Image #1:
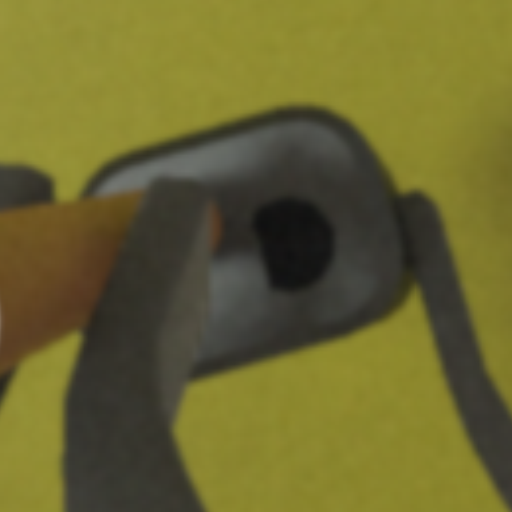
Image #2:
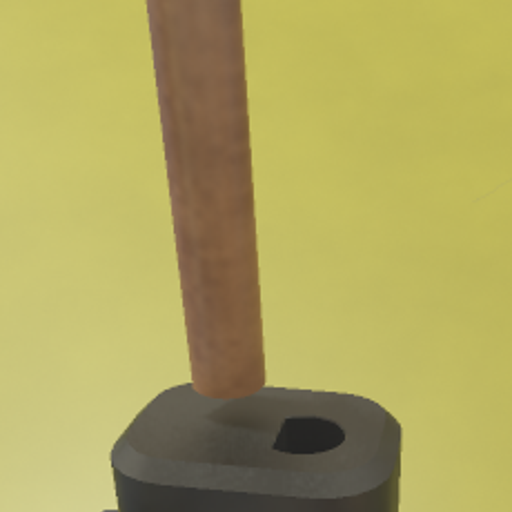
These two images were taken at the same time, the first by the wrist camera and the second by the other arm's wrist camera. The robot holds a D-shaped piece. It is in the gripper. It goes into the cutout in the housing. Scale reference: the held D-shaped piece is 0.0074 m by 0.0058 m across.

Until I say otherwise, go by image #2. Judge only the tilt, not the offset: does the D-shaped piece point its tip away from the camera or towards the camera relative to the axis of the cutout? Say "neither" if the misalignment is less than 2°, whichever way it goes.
Away
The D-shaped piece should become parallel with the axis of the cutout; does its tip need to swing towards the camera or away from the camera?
Towards
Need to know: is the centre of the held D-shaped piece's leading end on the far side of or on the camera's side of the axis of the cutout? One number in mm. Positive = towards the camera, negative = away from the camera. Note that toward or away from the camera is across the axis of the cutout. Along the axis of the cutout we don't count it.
-6
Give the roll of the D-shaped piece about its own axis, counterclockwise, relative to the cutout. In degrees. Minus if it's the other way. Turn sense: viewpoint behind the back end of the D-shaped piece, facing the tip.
-21
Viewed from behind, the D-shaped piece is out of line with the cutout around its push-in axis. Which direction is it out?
Clockwise
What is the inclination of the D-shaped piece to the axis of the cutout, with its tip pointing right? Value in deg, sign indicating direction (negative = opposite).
1
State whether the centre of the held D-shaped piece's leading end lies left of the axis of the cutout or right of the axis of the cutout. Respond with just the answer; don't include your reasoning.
Left
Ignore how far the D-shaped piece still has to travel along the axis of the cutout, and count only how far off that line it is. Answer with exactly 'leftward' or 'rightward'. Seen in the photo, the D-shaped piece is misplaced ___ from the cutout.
leftward
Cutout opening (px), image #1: (287, 244)
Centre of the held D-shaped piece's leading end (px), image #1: (176, 226)
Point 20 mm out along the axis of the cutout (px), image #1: (257, 237)
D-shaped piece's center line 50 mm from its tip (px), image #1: (38, 274)
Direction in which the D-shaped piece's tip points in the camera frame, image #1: [-0.01, -0.01, 1.00]
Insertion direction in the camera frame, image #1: [0.02, 0.08, 1.00]
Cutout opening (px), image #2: (303, 433)
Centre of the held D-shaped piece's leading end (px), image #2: (228, 380)
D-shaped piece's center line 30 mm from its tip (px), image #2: (198, 51)
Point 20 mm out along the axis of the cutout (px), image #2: (299, 228)
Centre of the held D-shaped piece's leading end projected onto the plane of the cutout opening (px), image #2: (230, 409)
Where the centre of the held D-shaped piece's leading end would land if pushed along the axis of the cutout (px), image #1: (183, 228)
